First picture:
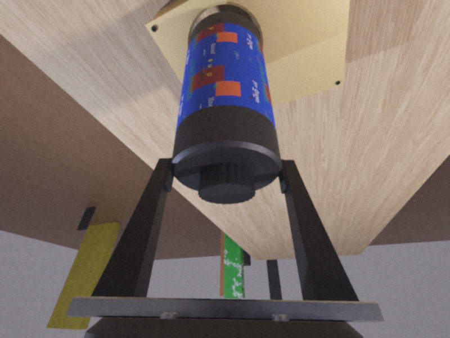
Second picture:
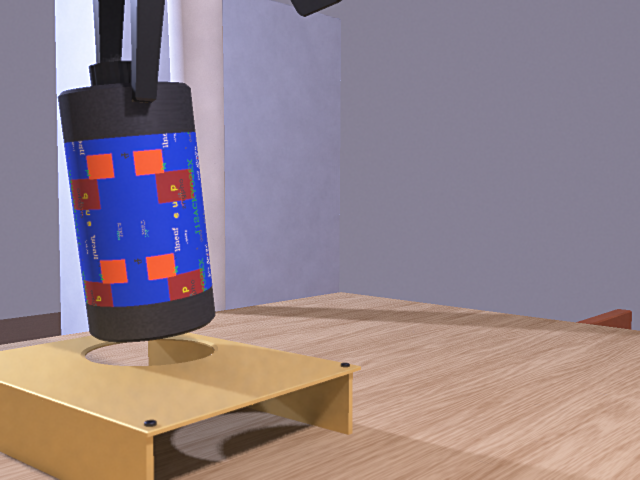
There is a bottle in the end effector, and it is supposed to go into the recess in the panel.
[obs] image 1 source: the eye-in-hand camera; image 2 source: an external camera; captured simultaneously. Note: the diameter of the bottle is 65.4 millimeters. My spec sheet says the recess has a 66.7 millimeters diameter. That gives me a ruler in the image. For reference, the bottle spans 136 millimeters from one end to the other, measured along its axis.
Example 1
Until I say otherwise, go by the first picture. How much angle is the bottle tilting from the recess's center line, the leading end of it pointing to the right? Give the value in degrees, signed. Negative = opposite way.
-1

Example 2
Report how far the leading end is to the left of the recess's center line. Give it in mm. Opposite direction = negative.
0

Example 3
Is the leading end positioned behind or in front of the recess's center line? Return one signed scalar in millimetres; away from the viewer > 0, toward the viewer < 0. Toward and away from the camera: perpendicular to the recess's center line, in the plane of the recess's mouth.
-2

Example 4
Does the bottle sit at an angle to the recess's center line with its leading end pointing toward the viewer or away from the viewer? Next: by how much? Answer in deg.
Toward, 7 degrees

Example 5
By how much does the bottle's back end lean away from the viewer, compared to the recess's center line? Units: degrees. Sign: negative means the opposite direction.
7

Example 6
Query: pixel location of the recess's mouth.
(225,48)

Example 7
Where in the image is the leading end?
(225,53)

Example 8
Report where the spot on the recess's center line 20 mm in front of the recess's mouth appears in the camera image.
(225,59)

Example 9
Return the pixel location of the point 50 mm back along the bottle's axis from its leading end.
(225,91)

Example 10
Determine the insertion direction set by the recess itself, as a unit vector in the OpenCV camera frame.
[0.01, -0.82, 0.58]

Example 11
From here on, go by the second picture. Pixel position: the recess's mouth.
(150,350)

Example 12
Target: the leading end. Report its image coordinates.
(154,325)

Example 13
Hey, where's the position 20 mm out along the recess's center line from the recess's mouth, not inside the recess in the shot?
(150,312)

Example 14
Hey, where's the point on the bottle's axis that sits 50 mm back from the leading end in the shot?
(142,232)

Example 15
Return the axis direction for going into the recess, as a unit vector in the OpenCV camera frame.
[-0.01, 1.00, 0.07]

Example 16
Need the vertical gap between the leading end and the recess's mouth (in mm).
13 mm

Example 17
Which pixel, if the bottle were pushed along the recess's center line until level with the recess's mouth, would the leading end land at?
(154,349)

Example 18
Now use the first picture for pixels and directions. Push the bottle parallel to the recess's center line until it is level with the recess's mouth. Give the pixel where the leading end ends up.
(225,46)

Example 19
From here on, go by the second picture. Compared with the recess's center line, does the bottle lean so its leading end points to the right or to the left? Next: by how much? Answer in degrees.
Right, 6 degrees
